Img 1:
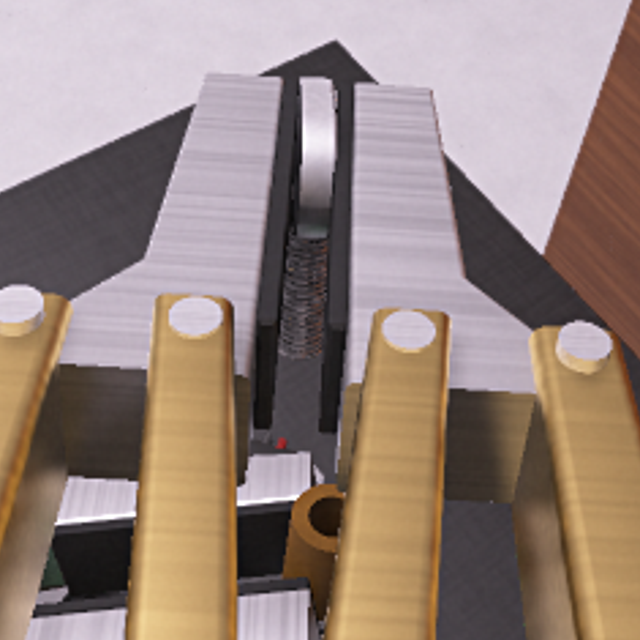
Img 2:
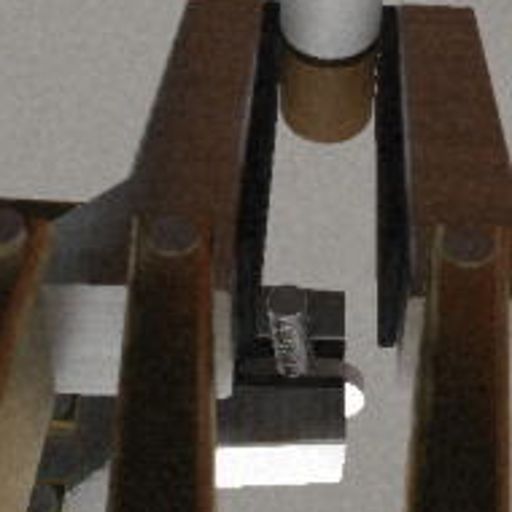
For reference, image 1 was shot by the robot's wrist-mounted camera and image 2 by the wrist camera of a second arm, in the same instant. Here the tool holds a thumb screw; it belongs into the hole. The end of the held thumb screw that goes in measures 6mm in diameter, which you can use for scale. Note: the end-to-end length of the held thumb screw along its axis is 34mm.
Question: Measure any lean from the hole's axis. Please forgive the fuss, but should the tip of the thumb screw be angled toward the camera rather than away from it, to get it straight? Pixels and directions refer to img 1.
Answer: No
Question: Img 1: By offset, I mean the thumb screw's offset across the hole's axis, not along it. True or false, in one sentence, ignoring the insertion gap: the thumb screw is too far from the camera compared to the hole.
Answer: False, it is not too far from the camera.
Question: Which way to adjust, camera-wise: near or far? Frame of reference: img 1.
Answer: Far.
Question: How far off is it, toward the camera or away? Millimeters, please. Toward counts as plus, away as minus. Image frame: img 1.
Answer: +5.5 mm
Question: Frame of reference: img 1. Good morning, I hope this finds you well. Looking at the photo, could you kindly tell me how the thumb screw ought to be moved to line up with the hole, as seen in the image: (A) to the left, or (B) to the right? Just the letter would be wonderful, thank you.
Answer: B
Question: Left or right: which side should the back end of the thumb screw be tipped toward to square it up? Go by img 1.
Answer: Right
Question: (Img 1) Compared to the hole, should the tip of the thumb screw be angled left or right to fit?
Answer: Left.
